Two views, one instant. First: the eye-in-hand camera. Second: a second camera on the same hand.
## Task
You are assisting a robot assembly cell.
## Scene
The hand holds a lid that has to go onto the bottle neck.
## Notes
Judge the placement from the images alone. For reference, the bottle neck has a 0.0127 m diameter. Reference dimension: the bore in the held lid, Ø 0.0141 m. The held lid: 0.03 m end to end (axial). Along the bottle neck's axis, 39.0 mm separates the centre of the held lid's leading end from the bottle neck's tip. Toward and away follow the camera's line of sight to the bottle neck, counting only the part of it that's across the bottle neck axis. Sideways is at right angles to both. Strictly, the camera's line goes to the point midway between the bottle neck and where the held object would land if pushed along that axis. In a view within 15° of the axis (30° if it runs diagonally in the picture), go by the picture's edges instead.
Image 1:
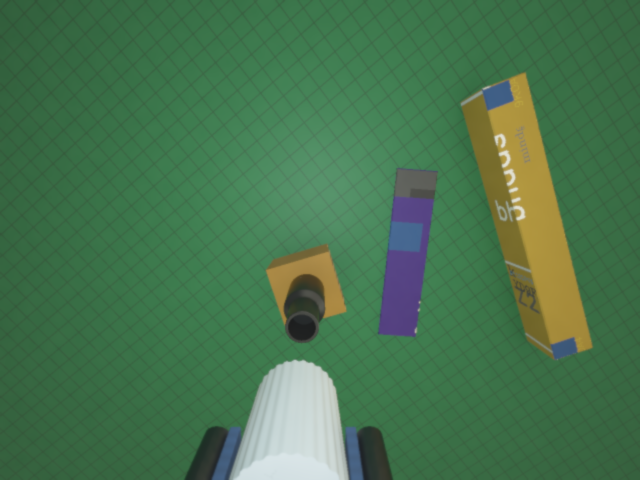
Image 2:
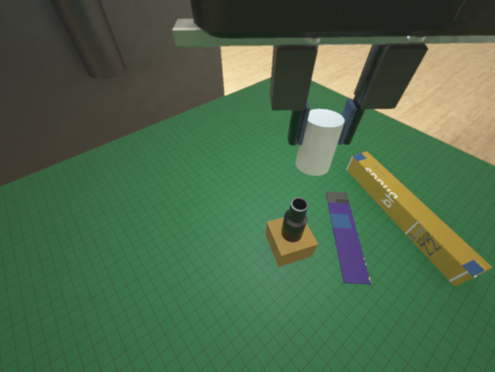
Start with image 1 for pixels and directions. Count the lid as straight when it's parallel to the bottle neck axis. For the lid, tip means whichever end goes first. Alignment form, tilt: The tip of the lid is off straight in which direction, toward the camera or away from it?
The tip is off straight by 7° away from the camera.

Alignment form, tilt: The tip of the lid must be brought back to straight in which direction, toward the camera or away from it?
The tip must be brought back 7° toward the camera.
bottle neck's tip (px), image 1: [301, 327]
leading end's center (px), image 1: [296, 399]
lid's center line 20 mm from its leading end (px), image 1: [291, 463]
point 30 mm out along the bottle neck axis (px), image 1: [295, 376]
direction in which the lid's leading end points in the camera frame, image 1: [-0.03, -0.05, 1.00]
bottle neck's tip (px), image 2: [299, 204]
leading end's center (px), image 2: [312, 165]
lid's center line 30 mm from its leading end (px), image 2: [324, 117]
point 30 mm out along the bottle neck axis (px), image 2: [307, 175]
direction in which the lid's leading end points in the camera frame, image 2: [-0.02, 0.73, 0.68]
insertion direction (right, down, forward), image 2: [0.01, 0.65, 0.76]
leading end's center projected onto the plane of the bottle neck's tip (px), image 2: [301, 204]
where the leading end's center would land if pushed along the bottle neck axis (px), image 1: [304, 327]

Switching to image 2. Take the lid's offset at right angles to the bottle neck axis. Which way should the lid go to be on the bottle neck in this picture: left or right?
left

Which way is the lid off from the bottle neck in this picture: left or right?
right
